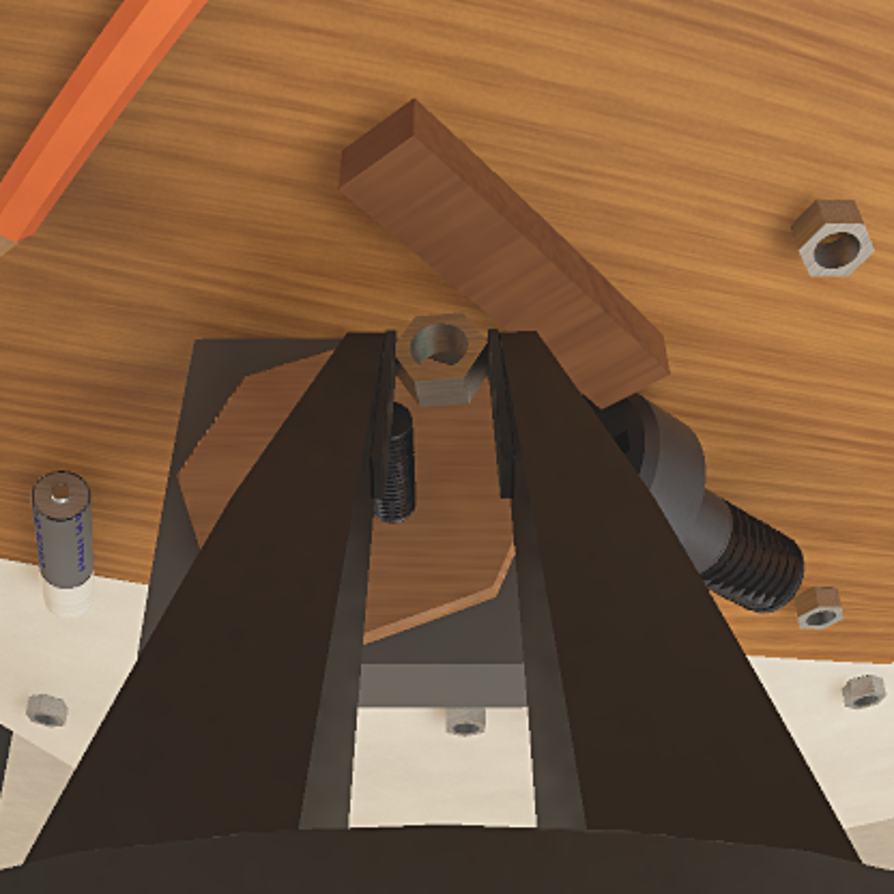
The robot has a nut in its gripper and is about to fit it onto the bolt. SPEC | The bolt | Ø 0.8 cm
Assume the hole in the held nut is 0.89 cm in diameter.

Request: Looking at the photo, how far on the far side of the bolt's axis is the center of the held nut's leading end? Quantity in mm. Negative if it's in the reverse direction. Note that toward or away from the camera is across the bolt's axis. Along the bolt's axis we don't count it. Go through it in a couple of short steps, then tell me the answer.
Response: Leading end at [444, 373], bolt at [387, 419]
Gap along the axis ≈ 1.0 mm
Pushed straight on, it lands at [444, 378]
Its miss has a component of 39.7 px away from the camera
Scale that way ≈ 4.98 px/mm
Offset = 39.7 / 4.98 = 8.0 mm
Final answer: +8.0
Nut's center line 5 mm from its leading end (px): [440, 353]
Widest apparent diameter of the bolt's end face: 50 px
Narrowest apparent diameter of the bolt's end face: 39 px
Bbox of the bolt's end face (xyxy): [362, 400, 412, 439]
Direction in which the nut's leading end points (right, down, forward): [0.13, 0.63, 0.76]
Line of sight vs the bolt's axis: 39°
